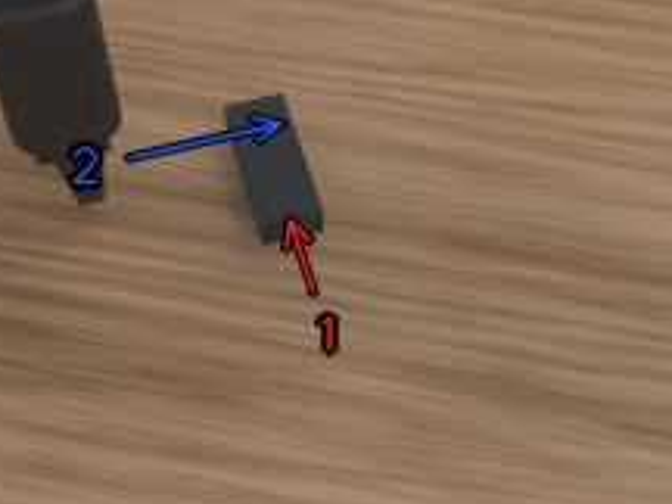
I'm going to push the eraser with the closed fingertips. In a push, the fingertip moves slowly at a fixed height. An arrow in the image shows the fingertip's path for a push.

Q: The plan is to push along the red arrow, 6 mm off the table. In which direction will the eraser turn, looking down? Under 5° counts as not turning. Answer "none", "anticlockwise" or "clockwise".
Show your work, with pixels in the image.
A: The push goes from [313, 292] to [290, 220].
In the image, it goes mostly up.
The center of mass is at [273, 167].
The push's line passes through the center of mass.
Pushing up, through the center of mass, slides it with almost no turn.
Answer: none
